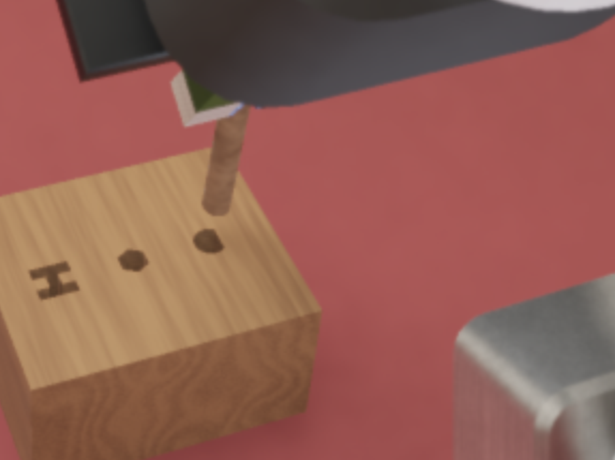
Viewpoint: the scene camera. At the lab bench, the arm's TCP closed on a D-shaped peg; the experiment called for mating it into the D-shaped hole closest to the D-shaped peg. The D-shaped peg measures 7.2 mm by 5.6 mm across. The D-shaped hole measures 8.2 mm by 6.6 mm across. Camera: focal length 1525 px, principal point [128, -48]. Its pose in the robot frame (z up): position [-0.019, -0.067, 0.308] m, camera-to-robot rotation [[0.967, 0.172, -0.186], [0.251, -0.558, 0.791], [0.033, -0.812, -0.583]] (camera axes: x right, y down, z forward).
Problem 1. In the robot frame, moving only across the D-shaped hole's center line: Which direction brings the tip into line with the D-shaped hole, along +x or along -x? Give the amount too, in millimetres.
1 mm -x

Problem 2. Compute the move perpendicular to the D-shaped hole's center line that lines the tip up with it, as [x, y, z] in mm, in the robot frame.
[-0.6, -1.2, 0.0]

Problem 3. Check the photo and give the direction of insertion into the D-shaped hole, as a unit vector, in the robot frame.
[0.00, 0.00, -1.00]

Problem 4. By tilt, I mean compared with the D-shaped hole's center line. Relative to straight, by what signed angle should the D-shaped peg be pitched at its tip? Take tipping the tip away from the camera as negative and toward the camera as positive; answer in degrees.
+7°

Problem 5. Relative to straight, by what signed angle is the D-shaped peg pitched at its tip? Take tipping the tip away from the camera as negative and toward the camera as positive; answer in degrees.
-7°

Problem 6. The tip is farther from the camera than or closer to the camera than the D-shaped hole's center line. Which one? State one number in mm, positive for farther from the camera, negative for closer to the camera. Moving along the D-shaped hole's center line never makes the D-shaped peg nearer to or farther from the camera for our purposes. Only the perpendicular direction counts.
+1

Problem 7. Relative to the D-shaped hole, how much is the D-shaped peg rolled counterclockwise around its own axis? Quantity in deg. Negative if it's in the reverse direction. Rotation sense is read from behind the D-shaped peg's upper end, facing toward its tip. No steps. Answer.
+1

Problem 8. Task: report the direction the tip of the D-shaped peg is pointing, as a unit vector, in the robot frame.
[-0.08, 0.11, -0.99]
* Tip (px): [216, 205]
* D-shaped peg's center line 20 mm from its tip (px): [226, 151]
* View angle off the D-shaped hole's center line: 44°
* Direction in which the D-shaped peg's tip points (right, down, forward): [-0.08, 0.73, 0.68]
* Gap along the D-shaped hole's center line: 11 mm
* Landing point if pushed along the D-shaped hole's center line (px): [213, 238]
